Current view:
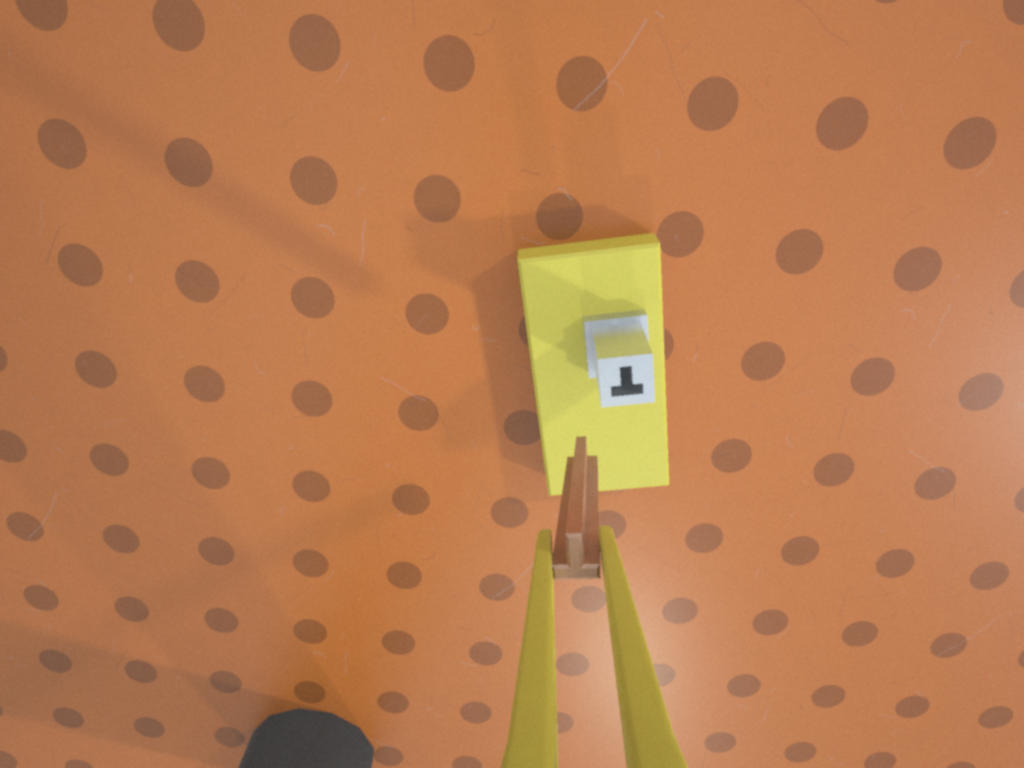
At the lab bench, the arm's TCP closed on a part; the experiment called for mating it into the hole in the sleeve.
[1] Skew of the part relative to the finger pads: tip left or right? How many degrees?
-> 3° right

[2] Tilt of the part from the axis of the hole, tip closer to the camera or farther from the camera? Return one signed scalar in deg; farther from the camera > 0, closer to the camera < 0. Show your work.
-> Tip at (582, 450)
50 mm back along its center line: (577, 511)
If it were straight, that would be at (596, 577)
The difference has a component of 60.4 px closer to the camera
At about 3.88 px/mm, that's 60.4 / 3.88 = 15.6 mm
Its tail end leans asin(15.6 / 50) = 18° that way, so its tip points farther from the camera
Answer: 18

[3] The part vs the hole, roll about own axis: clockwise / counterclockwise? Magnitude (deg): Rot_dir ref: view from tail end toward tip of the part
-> 2° clockwise

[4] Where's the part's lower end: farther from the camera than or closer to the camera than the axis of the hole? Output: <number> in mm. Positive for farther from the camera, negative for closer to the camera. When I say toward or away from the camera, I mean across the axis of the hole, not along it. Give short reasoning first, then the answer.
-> Tip at (582, 450), hole at (626, 381)
Gap along the axis ≈ 5.8 mm
Pushed straight in, it lands at (580, 439)
Its miss has a component of 49.9 px farther from the camera
Scale that way ≈ 3.18 px/mm
Offset = 49.9 / 3.18 = 15.7 mm
Answer: 15.7

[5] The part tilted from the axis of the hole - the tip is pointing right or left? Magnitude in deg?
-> 1° right

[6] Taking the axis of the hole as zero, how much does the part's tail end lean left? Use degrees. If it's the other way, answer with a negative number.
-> 1
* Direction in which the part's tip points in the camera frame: [0.12, -0.15, 0.98]
